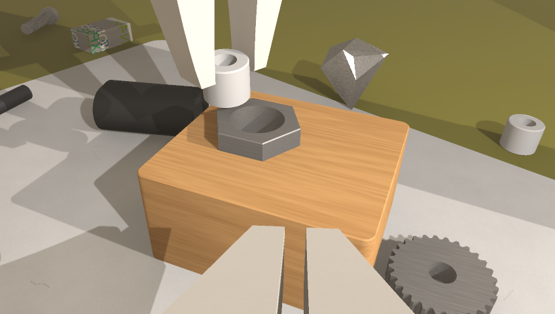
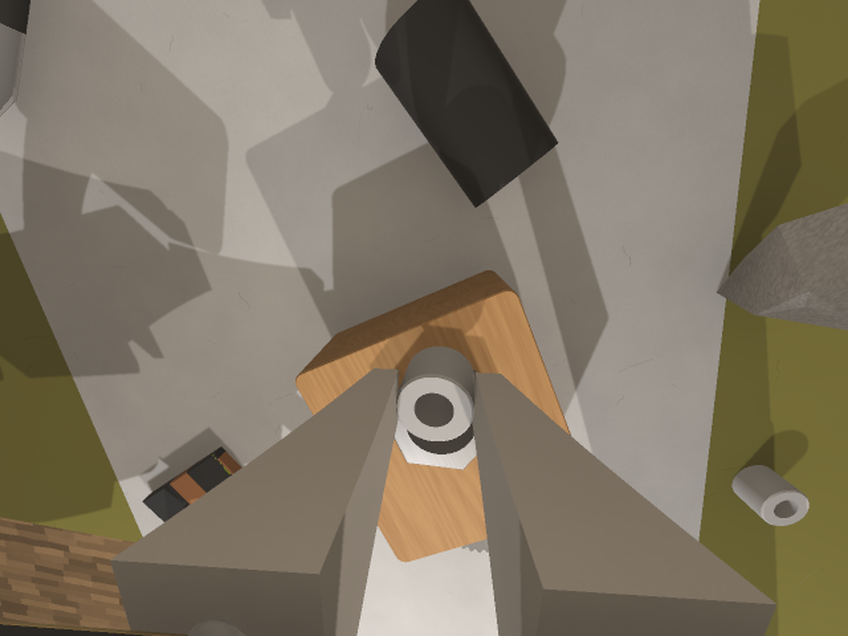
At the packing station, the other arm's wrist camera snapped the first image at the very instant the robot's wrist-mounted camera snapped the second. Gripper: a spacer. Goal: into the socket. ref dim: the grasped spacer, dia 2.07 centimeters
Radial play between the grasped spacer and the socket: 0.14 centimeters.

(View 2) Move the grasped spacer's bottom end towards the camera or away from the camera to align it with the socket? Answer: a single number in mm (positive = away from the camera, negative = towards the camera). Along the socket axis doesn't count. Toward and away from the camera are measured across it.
19
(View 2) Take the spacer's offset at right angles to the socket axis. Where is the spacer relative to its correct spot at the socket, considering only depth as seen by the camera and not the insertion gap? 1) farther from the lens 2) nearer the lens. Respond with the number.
2
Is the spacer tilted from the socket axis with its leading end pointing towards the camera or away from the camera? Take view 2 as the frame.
Towards
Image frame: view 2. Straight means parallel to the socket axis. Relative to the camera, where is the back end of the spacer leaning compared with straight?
Away from the camera
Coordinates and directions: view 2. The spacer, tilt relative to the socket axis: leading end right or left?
Right
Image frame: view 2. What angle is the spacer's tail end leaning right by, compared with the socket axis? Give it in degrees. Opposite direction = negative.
-5
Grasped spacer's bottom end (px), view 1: (227, 94)
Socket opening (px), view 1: (257, 118)
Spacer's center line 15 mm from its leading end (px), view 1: (224, 64)
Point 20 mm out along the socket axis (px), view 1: (257, 74)
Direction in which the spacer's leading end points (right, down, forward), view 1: [-0.02, 0.75, 0.66]
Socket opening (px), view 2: (441, 424)
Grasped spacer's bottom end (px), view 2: (440, 377)
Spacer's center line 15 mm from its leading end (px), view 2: (434, 405)
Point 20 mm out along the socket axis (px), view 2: (440, 465)
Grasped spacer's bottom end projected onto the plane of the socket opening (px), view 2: (440, 371)
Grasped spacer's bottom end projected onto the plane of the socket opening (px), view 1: (227, 103)
